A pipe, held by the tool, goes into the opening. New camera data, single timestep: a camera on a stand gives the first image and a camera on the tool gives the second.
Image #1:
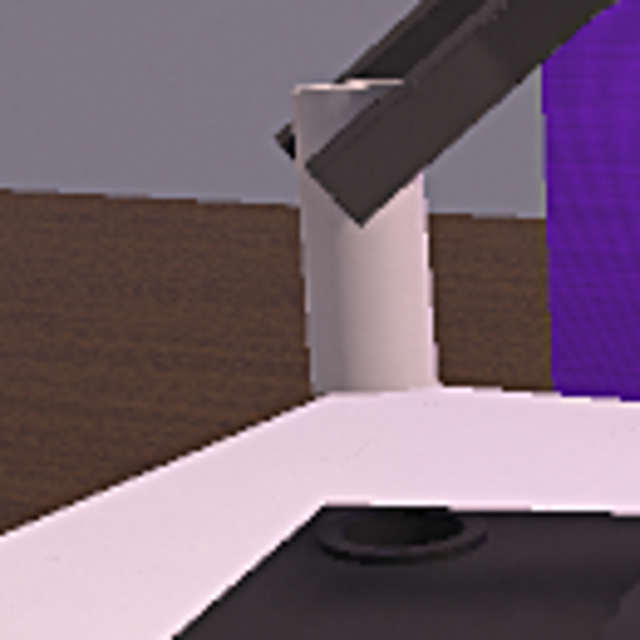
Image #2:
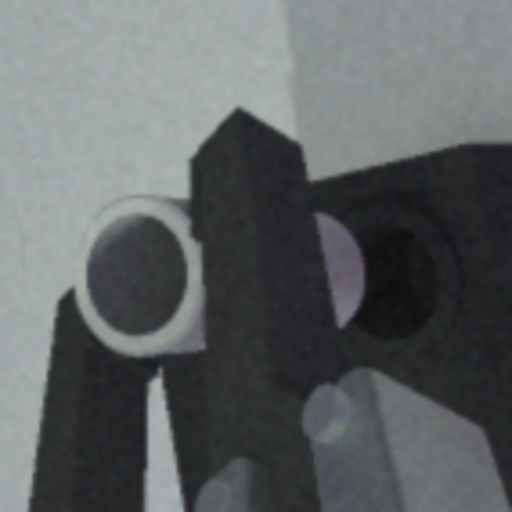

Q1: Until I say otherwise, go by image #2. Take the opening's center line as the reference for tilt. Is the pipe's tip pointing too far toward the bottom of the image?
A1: Yes
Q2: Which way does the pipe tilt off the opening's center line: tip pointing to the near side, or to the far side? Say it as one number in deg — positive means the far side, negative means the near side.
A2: +8.0
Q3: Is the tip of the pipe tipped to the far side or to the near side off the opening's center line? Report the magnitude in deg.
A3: Far side, 8.0°
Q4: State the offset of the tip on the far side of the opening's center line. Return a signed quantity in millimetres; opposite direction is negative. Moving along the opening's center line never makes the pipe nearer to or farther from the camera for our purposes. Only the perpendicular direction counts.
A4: +0.7
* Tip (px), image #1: (374, 388)
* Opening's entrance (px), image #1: (402, 529)
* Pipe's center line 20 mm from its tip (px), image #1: (366, 265)
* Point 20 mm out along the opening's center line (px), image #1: (397, 411)
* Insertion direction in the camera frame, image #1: [0.03, 0.98, 0.20]
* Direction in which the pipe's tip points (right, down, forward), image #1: [0.06, 1.00, 0.05]
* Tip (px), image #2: (305, 274)
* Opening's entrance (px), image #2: (386, 281)
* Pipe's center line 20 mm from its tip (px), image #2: (246, 274)
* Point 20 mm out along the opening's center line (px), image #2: (325, 292)
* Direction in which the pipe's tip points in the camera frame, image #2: [0.53, 0.12, 0.84]
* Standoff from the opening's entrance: 23.8 mm
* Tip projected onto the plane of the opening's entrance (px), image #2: (379, 263)
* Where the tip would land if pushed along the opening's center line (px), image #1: (381, 529)
